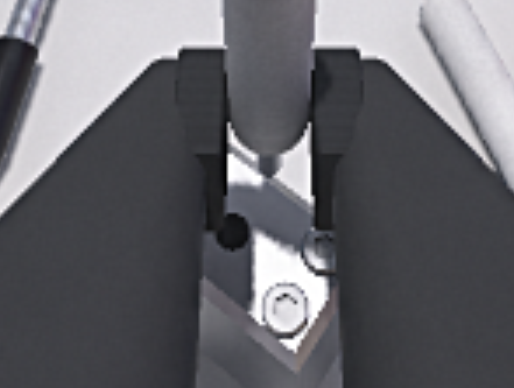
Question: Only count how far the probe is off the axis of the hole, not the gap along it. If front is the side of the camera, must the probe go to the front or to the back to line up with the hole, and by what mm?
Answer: To the front, 4.3 mm.
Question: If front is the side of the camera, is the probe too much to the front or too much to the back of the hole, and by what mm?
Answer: Too much to the back, 4.3 mm.
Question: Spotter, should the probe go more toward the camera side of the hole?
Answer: Yes
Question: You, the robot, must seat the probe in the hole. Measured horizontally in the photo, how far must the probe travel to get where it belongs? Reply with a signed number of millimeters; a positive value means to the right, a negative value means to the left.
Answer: -5.6 mm
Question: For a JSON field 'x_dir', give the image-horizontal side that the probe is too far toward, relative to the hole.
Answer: right
